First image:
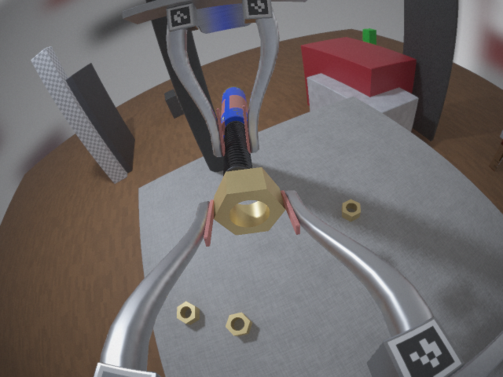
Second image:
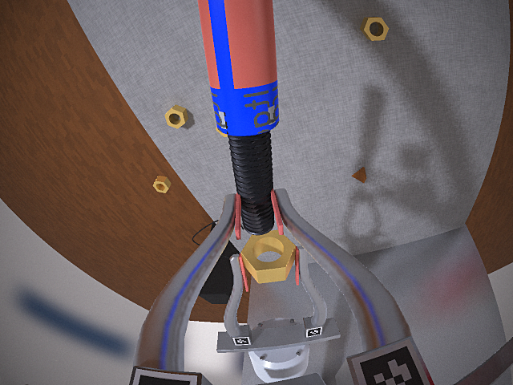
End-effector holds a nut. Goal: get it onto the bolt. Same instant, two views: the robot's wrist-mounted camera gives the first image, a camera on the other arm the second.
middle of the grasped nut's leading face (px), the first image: (246, 191)
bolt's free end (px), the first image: (238, 178)
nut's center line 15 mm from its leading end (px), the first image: (249, 211)
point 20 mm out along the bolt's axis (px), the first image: (240, 201)
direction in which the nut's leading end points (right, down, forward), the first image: [-0.10, -0.67, 0.74]
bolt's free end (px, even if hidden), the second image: (258, 223)
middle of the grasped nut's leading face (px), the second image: (268, 249)
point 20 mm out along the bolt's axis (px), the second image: (260, 243)
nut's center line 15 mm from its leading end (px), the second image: (269, 261)
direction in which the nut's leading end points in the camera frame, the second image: [-0.10, -0.77, -0.63]
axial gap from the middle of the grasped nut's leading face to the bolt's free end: 19.3 mm
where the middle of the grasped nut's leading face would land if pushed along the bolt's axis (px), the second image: (266, 230)
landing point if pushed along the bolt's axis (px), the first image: (244, 170)

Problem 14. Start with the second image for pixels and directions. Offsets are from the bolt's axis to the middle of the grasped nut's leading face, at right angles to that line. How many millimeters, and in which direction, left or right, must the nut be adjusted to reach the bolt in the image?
4.6 mm, left

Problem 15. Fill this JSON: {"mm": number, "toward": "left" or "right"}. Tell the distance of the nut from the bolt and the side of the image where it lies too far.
{"mm": 4.6, "toward": "right"}

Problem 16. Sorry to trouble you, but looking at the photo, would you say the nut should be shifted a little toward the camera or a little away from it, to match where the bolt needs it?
away

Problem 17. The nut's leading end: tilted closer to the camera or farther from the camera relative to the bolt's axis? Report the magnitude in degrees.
farther, 1 deg

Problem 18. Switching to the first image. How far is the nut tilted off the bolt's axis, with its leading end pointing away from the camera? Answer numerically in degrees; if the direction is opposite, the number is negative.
1

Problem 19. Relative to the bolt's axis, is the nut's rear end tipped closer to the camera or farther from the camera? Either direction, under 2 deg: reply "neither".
neither

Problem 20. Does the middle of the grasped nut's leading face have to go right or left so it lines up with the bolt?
left
